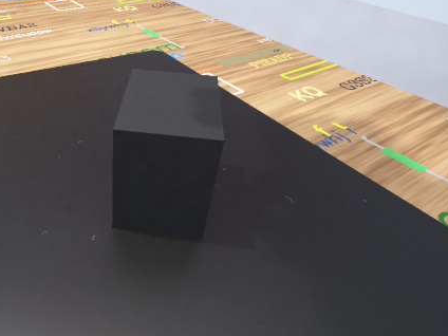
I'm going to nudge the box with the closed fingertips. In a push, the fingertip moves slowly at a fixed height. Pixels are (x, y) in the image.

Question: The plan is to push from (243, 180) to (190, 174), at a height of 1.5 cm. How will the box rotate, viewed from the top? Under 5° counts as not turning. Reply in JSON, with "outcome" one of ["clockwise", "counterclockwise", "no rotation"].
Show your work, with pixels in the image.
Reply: In the image, it goes mostly left.
The center of mass is at (166, 150). Projected to the push's height, it's at (163, 171).
The push's line passes through the center of mass.
Pushing left, through the center of mass, slides it with almost no turn.
Answer: {"outcome": "no rotation"}
